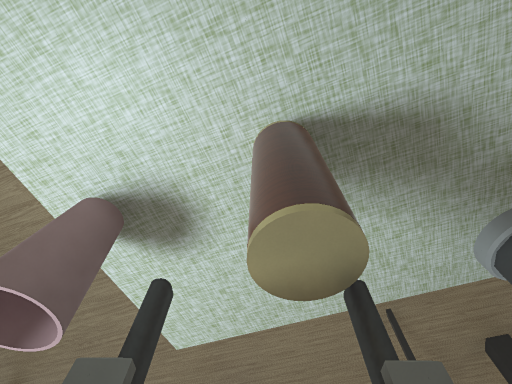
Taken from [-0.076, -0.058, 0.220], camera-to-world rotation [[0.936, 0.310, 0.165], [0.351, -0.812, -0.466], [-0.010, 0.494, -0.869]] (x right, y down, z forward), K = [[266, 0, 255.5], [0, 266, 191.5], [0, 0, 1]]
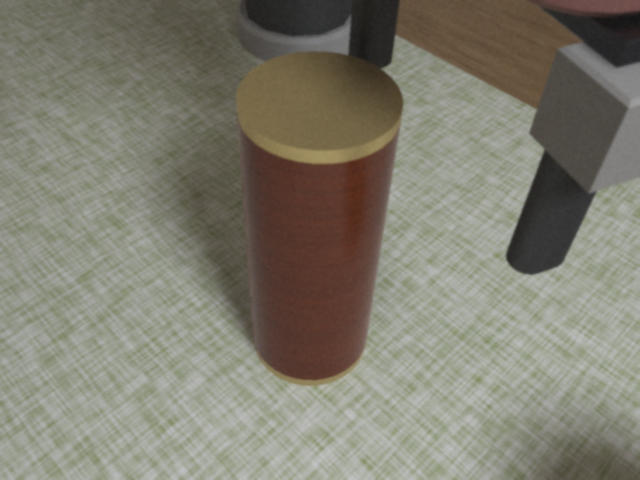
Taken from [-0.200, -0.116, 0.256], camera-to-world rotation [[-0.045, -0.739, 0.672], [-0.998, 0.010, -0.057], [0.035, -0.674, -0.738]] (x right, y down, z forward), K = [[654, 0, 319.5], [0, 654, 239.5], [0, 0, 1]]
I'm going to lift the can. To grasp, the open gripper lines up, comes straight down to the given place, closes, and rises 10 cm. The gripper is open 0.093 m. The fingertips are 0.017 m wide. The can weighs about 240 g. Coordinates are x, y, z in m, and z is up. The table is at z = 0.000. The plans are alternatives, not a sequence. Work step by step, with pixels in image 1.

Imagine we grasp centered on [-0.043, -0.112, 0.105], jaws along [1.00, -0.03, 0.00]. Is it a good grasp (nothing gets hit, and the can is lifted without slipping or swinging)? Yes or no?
Open fingertips: [191, 151] and [362, 215]
Their height above the table: 0.105 m
Way in: clear.
The fingers overlap it by 0.029 m from their tips.
They meet a corner or a slope.
That's too steep for friction to hold.
Answer: No

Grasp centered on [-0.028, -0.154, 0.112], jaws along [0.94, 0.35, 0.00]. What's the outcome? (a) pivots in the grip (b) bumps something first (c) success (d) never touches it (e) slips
Open fingertips: [193, 263] and [362, 264]
Their height above the table: 0.112 m
Way in: clear.
The fingers overlap it by 0.022 m from their tips.
They meet a corner or a slope.
That's too steep for friction to hold.
Answer: e

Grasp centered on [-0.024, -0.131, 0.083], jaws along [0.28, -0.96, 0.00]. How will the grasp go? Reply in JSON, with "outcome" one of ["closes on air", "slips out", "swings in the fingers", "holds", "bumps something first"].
Open fingertips: [286, 261] and [309, 130]
Their height above the table: 0.083 m
Way in: clear.
The fingers overlap it by 0.051 m from their tips.
Width at the pads: 0.053 m
Once gripped, the pads press on it head-on.
Weight: about 240 g
Center of mass: [291, 187], 0.002 m horizontally from the middle of where it's gripped
The pads can hold that.
Answer: {"outcome": "holds"}
